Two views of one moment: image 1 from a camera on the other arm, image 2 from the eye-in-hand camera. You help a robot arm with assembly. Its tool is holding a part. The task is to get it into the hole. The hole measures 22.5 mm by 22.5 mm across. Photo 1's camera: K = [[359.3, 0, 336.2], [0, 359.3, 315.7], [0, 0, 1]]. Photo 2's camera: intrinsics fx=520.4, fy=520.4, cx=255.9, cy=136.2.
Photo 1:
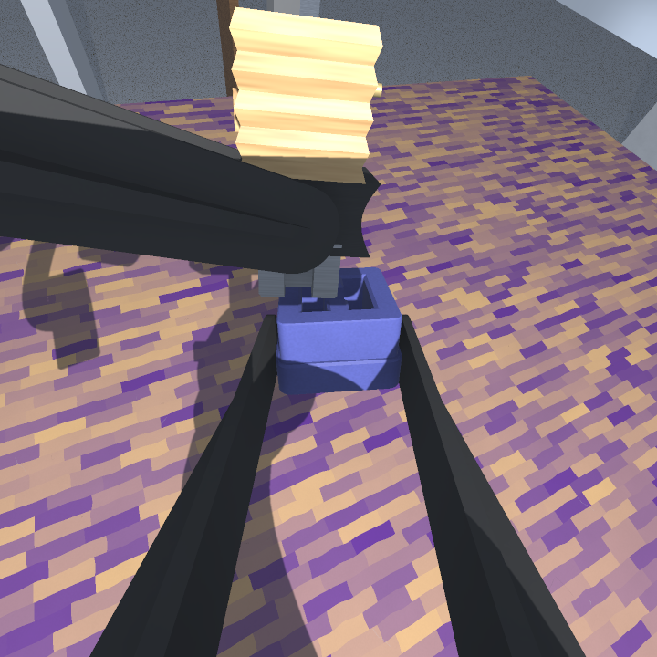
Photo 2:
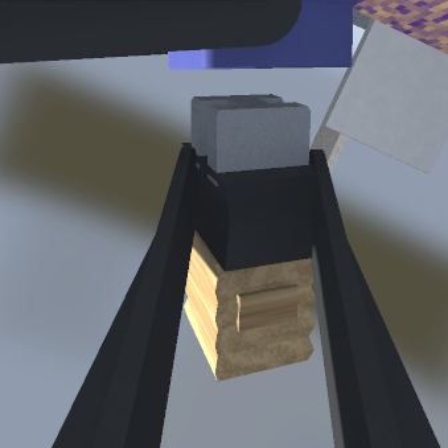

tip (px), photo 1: (298, 281)
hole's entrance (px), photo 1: (335, 291)
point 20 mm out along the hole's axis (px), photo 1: (335, 232)
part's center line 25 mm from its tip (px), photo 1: (301, 196)
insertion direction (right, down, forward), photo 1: [0.00, 0.85, 0.53]
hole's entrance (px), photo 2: (254, 68)
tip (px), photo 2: (248, 101)
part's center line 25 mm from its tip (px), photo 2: (246, 204)
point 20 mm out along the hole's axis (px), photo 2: (255, 146)
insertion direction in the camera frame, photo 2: [-0.01, -0.99, -0.14]
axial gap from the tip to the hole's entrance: 7.4 mm
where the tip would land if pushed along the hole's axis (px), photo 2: (247, 68)
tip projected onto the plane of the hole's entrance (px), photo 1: (299, 302)
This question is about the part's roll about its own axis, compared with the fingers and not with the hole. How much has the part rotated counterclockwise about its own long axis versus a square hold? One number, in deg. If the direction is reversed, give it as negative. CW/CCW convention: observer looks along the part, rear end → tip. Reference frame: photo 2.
-21
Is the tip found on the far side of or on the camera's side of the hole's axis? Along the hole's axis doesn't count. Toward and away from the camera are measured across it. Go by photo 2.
camera's side
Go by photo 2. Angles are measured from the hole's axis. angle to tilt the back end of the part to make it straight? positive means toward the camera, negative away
+5°
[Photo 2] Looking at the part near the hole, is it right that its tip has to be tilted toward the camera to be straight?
No
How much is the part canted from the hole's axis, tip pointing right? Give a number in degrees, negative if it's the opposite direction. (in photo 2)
+2
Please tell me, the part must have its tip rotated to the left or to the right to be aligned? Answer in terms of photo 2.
To the left.
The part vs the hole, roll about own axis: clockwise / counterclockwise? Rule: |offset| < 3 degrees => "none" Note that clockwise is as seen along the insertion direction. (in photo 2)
none
